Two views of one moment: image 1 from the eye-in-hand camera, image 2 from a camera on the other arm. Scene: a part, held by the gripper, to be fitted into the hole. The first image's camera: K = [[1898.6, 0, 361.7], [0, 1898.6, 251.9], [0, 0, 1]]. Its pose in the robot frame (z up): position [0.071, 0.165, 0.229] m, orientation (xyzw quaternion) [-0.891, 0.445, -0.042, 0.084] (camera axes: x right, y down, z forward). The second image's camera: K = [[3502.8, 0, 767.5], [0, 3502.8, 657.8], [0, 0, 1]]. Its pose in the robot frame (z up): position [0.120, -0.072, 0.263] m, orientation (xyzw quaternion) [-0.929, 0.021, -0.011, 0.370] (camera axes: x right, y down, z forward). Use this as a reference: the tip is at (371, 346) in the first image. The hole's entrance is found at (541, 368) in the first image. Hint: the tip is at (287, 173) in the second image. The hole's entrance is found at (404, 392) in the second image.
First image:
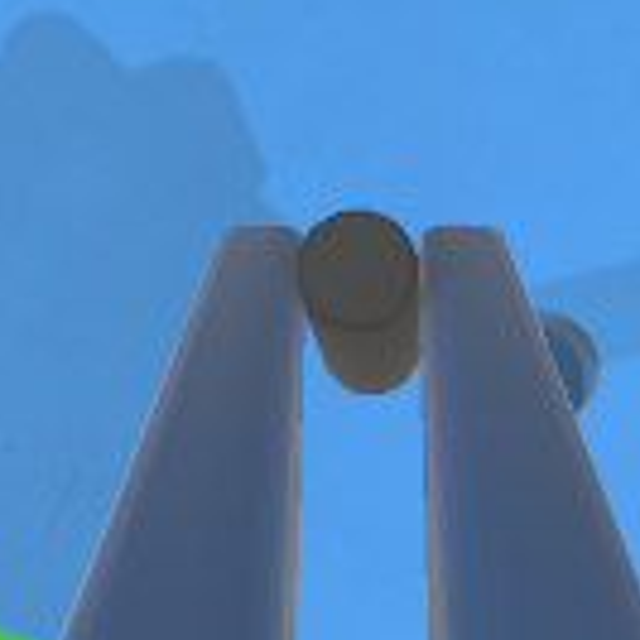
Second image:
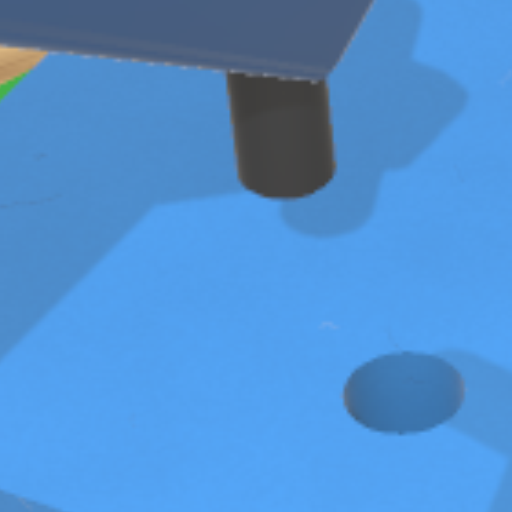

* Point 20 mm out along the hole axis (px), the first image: (562, 338)
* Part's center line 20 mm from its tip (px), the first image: (363, 302)
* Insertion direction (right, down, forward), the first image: [0.00, 0.19, 0.98]
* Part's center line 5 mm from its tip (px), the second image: (282, 128)
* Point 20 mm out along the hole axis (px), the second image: (387, 221)
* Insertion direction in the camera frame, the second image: [0.00, 0.69, 0.73]
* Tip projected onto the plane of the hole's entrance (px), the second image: (302, 301)
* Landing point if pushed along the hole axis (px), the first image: (370, 367)

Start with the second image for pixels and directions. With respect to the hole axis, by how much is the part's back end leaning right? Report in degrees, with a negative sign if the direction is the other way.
0

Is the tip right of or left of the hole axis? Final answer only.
Left

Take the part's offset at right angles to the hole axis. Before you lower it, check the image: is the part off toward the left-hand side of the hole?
Yes

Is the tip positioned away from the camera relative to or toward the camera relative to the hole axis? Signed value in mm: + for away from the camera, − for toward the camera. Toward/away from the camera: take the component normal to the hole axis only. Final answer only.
14

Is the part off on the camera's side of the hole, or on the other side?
the other side
